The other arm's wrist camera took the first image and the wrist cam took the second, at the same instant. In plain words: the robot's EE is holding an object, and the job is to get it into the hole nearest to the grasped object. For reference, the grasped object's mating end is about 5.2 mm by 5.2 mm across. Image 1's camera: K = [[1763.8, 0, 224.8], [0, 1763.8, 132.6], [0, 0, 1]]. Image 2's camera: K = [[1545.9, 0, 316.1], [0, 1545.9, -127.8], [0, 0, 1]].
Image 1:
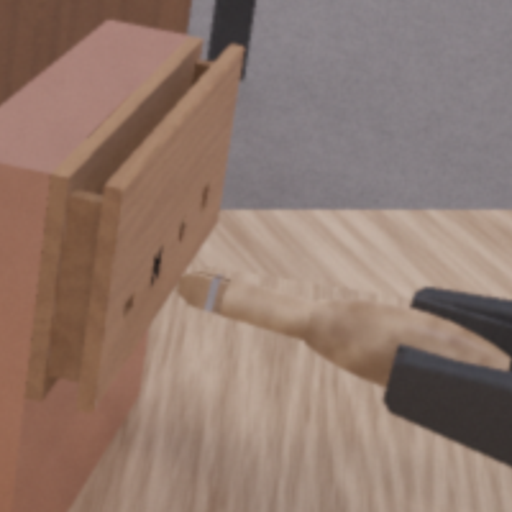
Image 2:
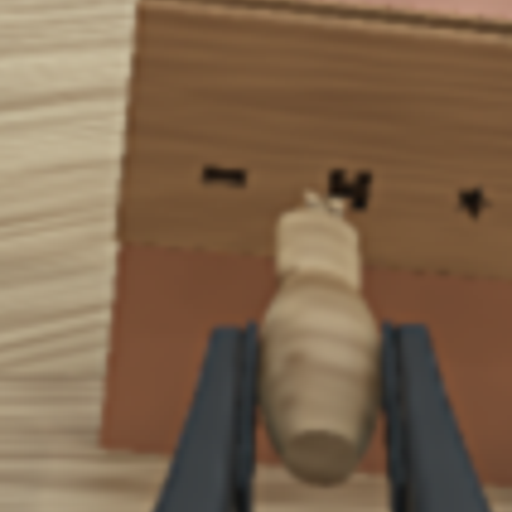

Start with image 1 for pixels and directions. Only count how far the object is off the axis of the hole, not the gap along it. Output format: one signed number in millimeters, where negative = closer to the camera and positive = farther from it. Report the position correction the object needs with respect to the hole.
4
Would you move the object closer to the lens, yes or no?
No
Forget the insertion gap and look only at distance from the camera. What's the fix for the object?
Move it away from the camera.
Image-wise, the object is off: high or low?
Low
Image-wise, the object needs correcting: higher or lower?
Higher
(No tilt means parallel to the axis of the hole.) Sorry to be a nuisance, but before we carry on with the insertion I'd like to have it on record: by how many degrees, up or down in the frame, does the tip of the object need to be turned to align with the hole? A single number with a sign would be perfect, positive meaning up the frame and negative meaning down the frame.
-4°
